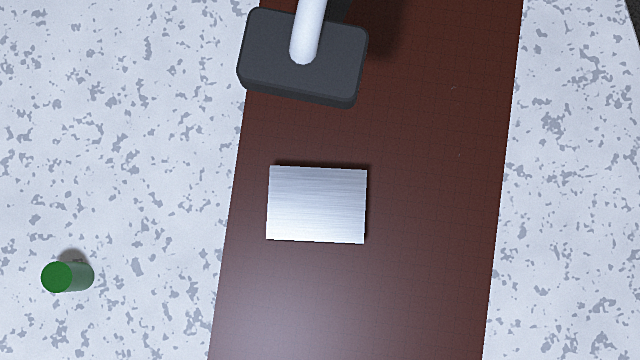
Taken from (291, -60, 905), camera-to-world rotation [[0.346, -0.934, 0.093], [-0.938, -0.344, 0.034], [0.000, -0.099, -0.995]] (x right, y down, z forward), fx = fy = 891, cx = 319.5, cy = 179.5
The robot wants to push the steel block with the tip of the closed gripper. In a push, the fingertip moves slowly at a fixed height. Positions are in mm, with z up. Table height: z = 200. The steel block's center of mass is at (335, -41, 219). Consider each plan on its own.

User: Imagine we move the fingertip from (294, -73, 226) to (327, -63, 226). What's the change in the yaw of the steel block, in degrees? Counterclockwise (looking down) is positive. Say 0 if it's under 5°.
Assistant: 17

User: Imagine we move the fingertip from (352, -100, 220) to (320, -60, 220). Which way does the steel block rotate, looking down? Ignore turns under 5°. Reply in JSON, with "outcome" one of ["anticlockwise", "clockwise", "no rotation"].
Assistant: {"outcome": "clockwise"}

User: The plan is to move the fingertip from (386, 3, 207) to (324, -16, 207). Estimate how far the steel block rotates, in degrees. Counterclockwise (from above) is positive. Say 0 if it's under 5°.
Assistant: 32

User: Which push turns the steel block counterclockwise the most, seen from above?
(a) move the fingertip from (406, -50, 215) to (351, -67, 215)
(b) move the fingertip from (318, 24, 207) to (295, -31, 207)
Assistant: (b)

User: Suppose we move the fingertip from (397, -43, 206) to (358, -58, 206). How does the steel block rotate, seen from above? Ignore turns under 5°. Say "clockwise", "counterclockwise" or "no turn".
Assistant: clockwise

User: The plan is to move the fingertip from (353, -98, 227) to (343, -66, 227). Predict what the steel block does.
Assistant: It slides along with almost no turn.
